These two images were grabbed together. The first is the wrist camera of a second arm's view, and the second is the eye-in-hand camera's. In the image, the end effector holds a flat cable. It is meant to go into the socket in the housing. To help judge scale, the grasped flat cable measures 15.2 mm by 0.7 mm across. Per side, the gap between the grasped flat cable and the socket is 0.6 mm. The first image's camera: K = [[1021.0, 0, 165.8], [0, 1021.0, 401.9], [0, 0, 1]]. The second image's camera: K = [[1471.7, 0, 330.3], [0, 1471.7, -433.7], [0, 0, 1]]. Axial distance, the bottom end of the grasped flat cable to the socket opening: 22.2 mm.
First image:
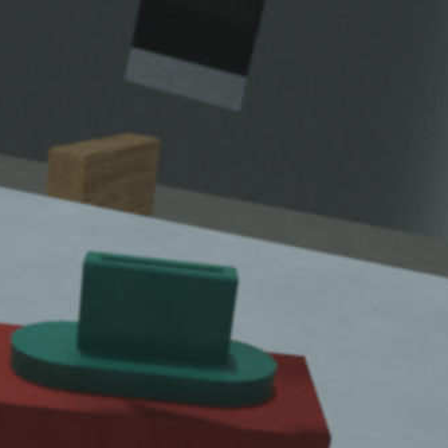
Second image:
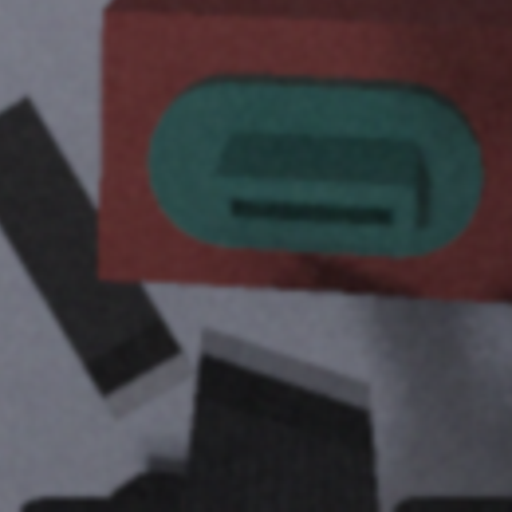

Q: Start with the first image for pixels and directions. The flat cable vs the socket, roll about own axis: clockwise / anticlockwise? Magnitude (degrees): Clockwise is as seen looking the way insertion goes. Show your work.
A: Across its tip, its midline runs from (125,79) to (238,110)
Matched to the socket, that would run from (121,80) to (240,109)
So it's rolled about 19° clockwise
Answer: 19 degrees clockwise

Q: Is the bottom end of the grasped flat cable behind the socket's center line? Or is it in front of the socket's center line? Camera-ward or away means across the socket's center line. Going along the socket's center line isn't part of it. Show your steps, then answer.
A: The first image: tip at (180,95), socket at (161,263)
The second image: tip at (285,358), socket at (311,213)
Let g be the gap along the axis, d the offset away from the first image's camera, and s the offset to the right in the first image
s ≈ 0.0 mm
In the first image it looks 20.8 mm out along the axis: 0.97 g + 0.25 d = 20.8
In the second image it looks 11.6 mm out along the axis: 0.42 g - 0.89 d - 0.18 s = 11.6
Solving: g = 22.1 mm, d = -2.6 mm
Answer: in front

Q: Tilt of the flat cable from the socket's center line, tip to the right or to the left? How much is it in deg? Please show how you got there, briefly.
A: Tip at (180,95)
10 mm back along its center line: (199,10)
If it were straight, that would be at (190,9)
The difference has a component of 9.4 px to the right
At about 8.33 px/mm, that's 9.4 / 8.33 = 1.1 mm
Its tail end leans asin(1.1 / 10) = 6° that way, so its tip points to the left
Answer: 6 degrees left
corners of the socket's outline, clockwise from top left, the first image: (101,255), (221,268), (222,272), (100,258)
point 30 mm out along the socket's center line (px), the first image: (188,27)
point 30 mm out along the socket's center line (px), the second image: (274,380)
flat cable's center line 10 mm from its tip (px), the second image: (284,427)
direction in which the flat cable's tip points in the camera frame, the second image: [-0.02, -0.01, 1.00]
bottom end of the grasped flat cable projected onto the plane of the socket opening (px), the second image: (311,238)
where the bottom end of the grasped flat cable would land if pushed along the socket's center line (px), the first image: (161,268)
